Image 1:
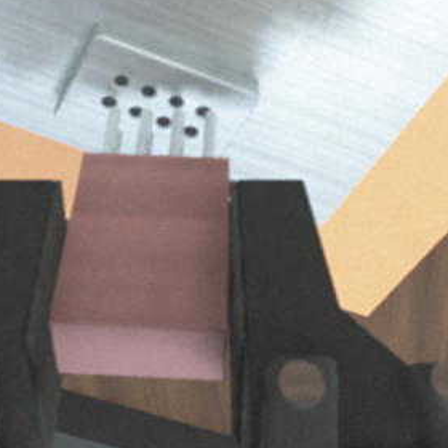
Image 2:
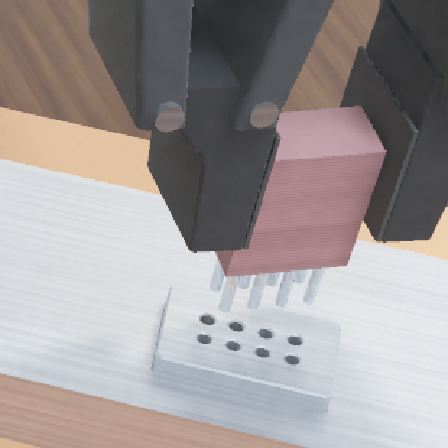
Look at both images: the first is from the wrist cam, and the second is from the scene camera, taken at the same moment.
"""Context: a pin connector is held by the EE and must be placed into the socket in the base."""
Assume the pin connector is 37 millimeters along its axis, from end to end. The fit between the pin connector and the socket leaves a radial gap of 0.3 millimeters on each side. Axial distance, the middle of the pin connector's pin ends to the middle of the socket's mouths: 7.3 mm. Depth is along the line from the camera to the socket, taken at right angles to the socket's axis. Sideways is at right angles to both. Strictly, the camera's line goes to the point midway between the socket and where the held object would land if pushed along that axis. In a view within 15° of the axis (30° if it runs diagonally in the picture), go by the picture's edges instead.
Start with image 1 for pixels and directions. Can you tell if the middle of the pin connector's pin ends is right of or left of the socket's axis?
right
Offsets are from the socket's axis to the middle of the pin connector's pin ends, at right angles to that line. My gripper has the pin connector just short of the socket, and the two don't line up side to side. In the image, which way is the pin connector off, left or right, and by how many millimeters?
Right, 1.4 mm
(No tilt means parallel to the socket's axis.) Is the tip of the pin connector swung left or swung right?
It's swung right.
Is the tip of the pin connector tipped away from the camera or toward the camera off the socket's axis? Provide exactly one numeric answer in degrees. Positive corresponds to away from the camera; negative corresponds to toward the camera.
-3
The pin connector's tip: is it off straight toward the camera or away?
Toward, by 3°.
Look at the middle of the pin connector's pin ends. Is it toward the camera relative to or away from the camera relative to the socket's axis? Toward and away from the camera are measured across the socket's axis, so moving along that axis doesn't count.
toward
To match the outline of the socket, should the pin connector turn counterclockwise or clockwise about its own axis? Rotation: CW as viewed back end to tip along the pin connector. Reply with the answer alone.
clockwise
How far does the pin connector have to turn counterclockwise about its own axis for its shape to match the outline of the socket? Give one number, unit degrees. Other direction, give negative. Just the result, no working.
-26
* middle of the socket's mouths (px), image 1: (156, 107)
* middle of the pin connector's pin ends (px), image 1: (163, 124)
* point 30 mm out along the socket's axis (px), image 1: (144, 259)
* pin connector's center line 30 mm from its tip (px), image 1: (144, 298)
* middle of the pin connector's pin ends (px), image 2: (261, 294)
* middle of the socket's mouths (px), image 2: (249, 338)
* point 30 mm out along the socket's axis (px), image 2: (290, 206)
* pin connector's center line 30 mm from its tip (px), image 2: (301, 165)
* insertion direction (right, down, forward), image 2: [-0.06, 0.73, 0.68]
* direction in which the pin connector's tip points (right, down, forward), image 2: [-0.03, 0.69, 0.73]
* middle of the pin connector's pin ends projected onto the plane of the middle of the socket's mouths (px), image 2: (252, 325)
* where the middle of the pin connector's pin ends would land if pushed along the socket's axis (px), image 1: (165, 93)
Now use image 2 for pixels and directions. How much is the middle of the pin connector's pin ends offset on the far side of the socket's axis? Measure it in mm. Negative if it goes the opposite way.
3.7
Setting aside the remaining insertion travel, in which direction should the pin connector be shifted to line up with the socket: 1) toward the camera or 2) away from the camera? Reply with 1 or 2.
1
